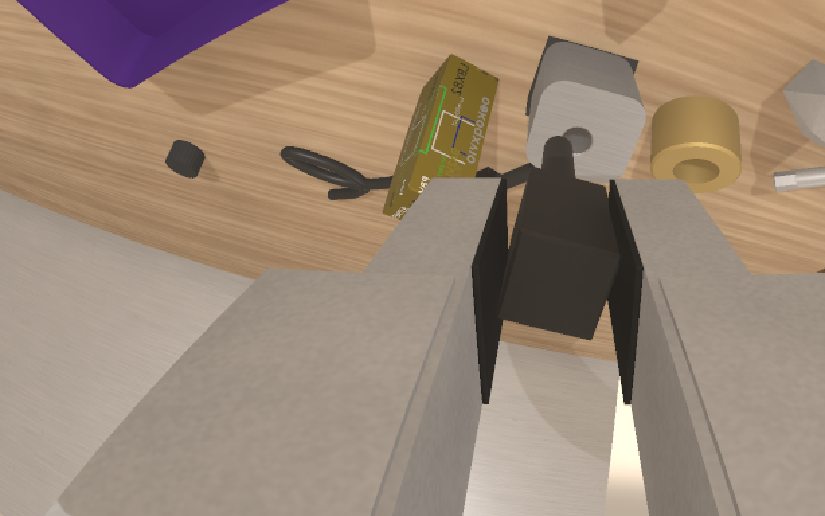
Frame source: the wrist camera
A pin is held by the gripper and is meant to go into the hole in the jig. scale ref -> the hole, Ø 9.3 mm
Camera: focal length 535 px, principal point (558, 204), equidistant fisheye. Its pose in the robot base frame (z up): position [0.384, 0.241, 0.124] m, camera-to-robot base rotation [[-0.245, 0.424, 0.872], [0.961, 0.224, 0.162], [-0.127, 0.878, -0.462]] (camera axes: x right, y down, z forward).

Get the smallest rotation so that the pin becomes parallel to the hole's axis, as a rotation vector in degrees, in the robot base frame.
[-4, 16, -2]
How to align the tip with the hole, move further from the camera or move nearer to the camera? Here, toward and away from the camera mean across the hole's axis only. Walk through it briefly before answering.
Tip at (558, 149), hole at (577, 141)
Gap along the axis ≈ 16.2 mm
Pushed straight in, it lands at (558, 122)
Its miss has a component of 19.3 px nearer to the camera
Scale that way ≈ 2.89 px/mm
Offset = 19.3 / 2.89 = 6.7 mm
=> Further
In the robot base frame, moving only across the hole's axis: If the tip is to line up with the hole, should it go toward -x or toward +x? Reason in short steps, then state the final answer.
Move to the right ≈ 5.5 mm, along [-0.27, 0.95, -0.14]
Move further from the camera ≈ 6.7 mm, along [0.85, 0.31, 0.43]
x: 5.5 × -0.27 + 6.7 × 0.85 = 4.2 mm
=> +x
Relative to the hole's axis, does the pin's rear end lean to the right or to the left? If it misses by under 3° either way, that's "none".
none
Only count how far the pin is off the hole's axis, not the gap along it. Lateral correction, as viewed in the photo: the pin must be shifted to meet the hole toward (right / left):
Right
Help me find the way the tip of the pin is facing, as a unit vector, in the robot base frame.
[0.68, 0.08, -0.73]
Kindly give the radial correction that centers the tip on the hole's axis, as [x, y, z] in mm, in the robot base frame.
[4.1, 7.3, 2.1]
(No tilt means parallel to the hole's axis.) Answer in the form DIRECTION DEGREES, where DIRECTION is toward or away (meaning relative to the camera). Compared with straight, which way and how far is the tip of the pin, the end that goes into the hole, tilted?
away 16
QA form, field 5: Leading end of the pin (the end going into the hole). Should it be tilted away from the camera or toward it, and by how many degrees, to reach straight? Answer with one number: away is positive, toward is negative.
-16°
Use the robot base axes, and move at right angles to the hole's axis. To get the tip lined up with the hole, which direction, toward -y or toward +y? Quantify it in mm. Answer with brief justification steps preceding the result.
Move to the right ≈ 5.5 mm, along [-0.27, 0.95, -0.14]
Move further from the camera ≈ 6.7 mm, along [0.85, 0.31, 0.43]
y: 5.5 × 0.95 + 6.7 × 0.31 = 7.3 mm
=> 7.3 mm +y
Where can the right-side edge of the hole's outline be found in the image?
(592, 140)
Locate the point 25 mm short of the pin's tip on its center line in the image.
(557, 175)
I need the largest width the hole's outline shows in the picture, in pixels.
30
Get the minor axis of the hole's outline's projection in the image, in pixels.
26
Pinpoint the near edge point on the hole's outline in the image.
(576, 127)
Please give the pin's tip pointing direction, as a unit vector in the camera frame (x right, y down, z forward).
[0.00, -0.34, 0.94]
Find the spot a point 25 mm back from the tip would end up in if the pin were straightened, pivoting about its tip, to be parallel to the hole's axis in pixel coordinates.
(557, 202)
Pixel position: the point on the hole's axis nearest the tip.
(578, 169)
